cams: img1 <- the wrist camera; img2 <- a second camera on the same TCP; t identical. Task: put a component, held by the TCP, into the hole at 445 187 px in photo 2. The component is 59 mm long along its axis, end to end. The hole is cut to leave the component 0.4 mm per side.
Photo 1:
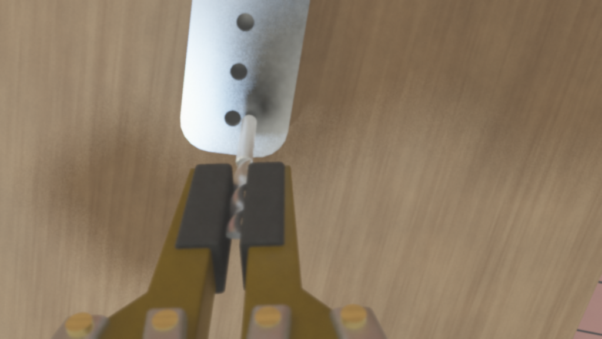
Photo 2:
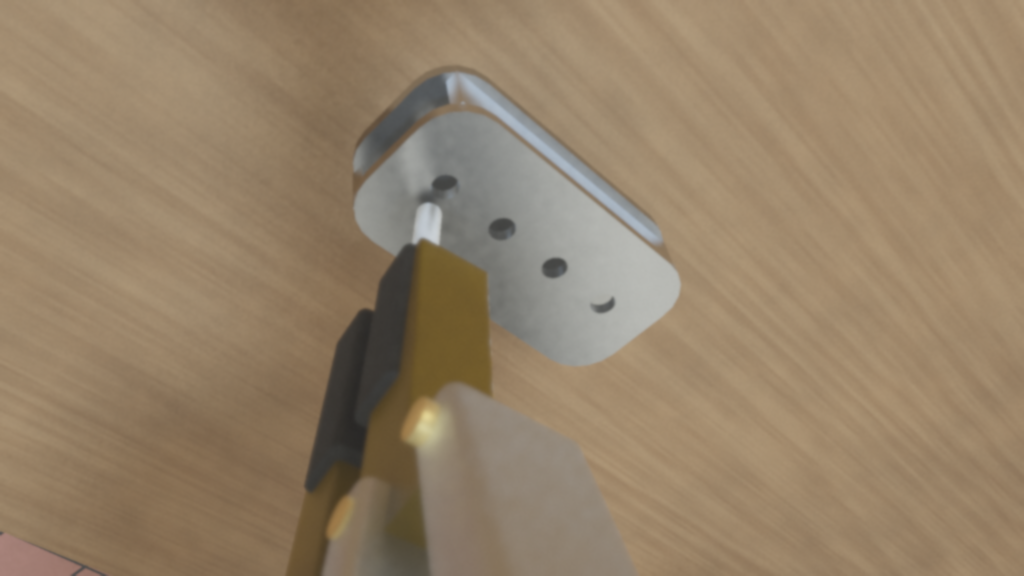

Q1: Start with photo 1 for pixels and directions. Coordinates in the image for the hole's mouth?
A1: [232, 118]

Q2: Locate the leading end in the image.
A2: [249, 121]

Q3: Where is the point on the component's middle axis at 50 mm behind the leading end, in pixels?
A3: [237, 213]

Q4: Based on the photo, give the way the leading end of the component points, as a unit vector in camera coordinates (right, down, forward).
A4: [-0.02, -0.52, 0.85]

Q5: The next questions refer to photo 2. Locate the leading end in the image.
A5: [429, 213]

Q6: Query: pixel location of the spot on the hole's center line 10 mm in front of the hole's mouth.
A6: [449, 218]

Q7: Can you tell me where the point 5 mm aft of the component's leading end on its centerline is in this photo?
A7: [427, 225]

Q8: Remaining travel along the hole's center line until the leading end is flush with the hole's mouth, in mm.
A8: 2 mm

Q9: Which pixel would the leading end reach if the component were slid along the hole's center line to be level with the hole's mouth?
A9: [428, 206]

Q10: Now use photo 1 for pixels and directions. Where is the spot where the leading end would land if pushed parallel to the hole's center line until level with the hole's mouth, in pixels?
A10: [249, 119]

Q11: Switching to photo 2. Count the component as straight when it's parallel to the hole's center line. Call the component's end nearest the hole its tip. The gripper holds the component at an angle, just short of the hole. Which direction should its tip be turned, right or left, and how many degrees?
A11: Left, 5.8 degrees

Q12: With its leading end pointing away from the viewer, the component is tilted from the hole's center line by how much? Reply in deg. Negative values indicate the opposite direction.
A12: +9.0

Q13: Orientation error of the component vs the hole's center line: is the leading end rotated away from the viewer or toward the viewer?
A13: Away

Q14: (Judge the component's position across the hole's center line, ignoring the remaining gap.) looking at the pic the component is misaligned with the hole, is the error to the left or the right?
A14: to the left

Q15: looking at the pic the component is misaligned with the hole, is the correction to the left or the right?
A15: to the right

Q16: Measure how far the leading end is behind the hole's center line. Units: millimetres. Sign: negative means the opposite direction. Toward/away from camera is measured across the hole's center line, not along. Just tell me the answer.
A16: +4

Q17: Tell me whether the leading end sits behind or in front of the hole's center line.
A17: Behind

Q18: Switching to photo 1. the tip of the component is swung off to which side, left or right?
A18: right

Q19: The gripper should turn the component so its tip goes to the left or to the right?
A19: So the tip goes to the left.

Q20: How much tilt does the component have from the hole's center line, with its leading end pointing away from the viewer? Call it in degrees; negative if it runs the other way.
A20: -10.5
